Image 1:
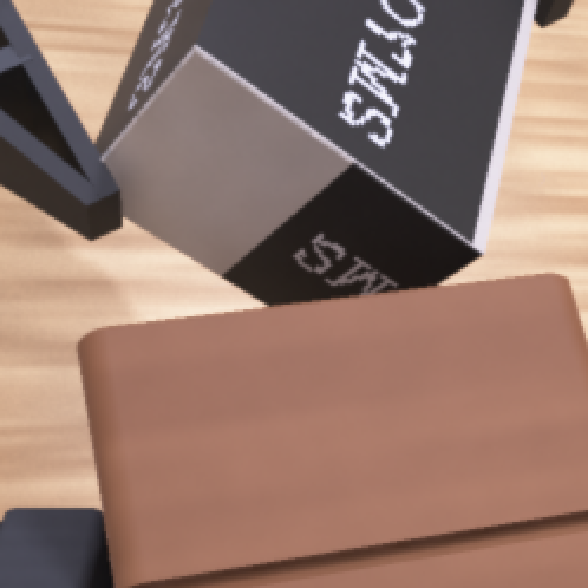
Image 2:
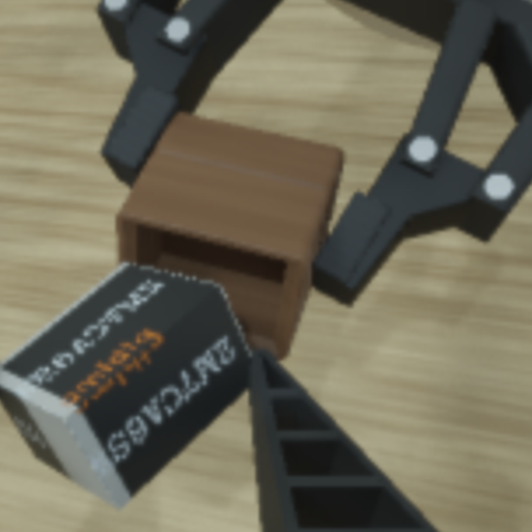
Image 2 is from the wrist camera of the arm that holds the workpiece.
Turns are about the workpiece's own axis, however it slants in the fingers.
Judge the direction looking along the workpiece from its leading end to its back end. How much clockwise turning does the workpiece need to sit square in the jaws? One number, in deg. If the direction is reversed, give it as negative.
-35
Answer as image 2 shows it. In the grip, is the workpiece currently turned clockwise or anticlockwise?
anticlockwise
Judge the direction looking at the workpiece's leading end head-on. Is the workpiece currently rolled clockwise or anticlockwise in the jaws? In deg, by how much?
clockwise, 35°
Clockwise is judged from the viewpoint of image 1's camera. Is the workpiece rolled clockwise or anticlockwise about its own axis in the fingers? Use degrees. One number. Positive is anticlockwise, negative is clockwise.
-35
